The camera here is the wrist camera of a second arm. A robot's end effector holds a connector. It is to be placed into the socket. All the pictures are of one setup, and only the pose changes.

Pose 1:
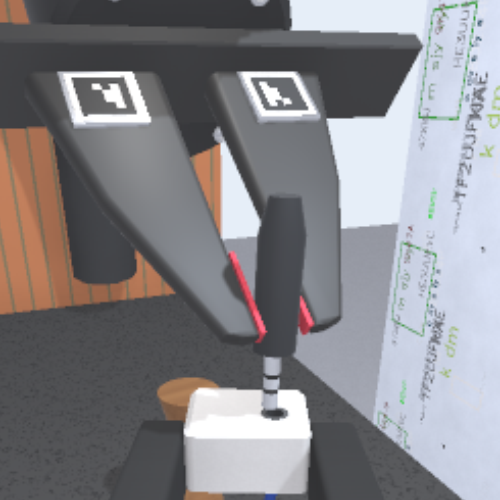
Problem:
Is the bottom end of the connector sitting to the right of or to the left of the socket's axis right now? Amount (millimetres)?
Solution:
left, 1.3 mm
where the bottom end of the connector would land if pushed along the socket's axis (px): (269, 414)
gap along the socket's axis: 1.7 mm

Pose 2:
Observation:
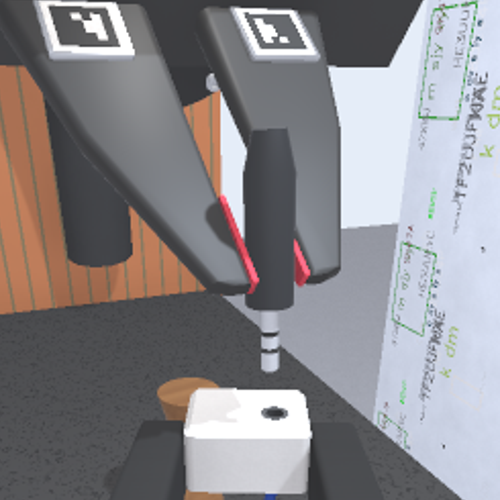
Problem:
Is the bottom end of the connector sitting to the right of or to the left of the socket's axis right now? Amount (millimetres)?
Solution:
left, 1.4 mm
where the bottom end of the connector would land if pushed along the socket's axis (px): (267, 425)
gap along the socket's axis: 13.2 mm

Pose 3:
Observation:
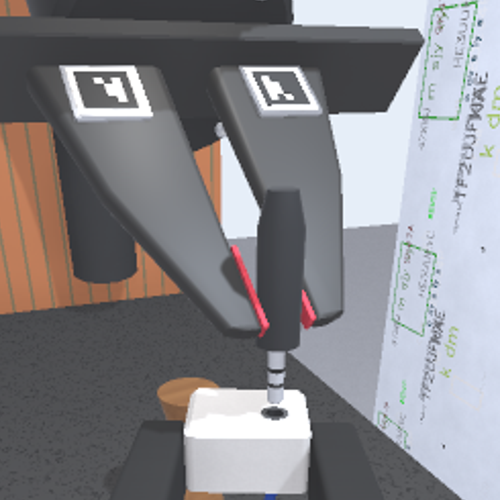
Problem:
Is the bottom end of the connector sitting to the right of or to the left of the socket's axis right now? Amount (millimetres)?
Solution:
0.0 mm
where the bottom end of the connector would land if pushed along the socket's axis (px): (274, 413)
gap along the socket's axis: 2.8 mm

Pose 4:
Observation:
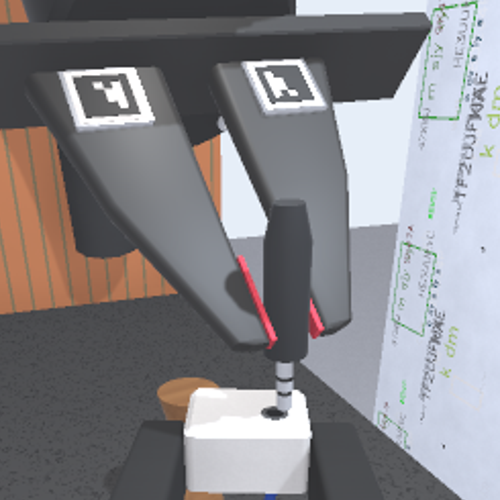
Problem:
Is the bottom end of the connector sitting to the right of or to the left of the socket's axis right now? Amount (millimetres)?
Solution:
right, 2.0 mm
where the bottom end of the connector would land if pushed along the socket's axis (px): (283, 412)
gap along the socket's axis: 0.8 mm

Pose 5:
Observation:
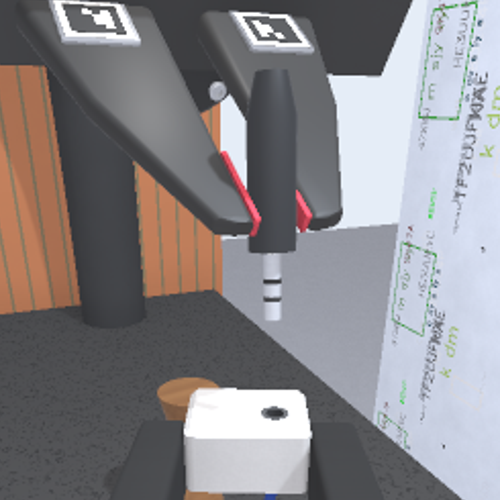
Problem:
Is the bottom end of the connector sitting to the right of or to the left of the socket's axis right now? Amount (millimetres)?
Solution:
left, 1.2 mm
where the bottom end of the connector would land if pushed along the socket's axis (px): (269, 415)
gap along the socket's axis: 22.1 mm
